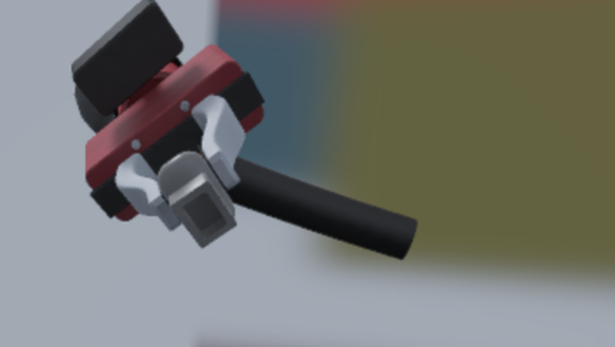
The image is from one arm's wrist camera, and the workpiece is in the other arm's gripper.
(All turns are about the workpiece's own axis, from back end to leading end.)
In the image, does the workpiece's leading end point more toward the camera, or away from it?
Toward
